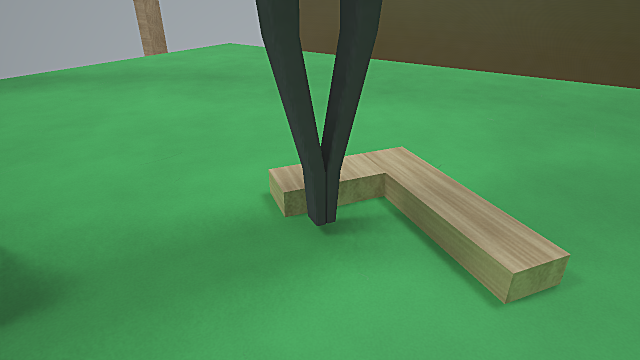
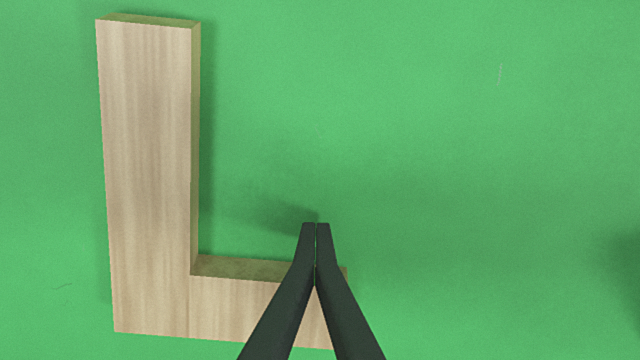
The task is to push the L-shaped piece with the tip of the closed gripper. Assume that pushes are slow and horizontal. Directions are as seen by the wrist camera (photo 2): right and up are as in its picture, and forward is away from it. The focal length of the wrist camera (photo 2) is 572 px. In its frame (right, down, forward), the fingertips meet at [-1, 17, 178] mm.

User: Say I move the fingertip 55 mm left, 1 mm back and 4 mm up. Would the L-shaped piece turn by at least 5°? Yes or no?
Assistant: No

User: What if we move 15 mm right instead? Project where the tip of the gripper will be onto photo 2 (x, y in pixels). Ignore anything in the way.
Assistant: [363, 235]
